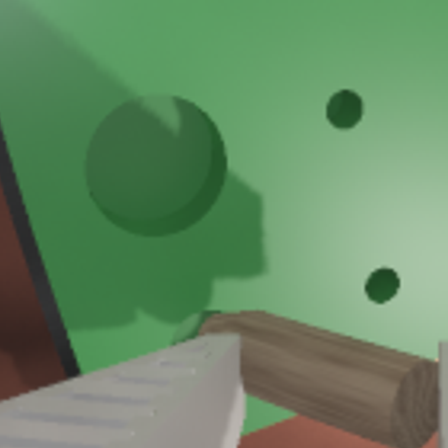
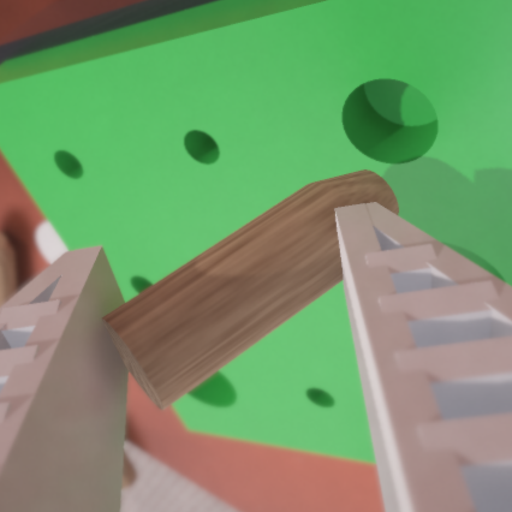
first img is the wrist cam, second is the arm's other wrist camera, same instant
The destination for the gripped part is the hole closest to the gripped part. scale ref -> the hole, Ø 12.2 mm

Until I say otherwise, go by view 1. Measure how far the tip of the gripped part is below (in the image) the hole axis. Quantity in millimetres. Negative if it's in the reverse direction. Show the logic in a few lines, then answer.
Tip at (216, 338), hole at (209, 347)
Gap along the axis ≈ 8.5 mm
Pushed straight in, it lands at (202, 317)
Its miss has a component of 30.7 px toward the top of the picture
Scale that way ≈ 6.12 px/mm
Offset = 30.7 / 6.12 = 5.0 mm
Answer: -5.0
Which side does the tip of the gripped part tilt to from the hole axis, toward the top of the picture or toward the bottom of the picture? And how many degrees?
Down, 1°
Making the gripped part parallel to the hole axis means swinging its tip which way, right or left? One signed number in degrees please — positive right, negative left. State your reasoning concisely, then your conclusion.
Tip at (216, 338)
30 mm back along its center line: (382, 394)
If it were straight, that would be at (281, 435)
The difference has a component of 114.8 px right
At about 8.08 px/mm, that's 114.8 / 8.08 = 14.2 mm
Its rear end leans asin(14.2 / 30) = 28° that way, so its tip points left
Answer: 28
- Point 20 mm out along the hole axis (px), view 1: (245, 404)
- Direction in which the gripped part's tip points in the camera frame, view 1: [-0.82, -0.10, 0.57]
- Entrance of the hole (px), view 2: (388, 123)
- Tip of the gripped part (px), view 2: (376, 196)
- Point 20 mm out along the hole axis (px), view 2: (335, 223)
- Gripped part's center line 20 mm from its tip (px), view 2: (247, 285)
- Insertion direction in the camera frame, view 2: [0.43, -0.67, 0.61]
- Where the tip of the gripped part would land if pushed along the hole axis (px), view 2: (395, 157)
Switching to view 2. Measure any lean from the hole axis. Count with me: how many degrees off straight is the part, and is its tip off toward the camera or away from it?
14 degrees, toward the camera.
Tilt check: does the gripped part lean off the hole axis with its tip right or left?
Right
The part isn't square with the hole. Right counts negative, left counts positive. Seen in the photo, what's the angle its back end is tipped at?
25°
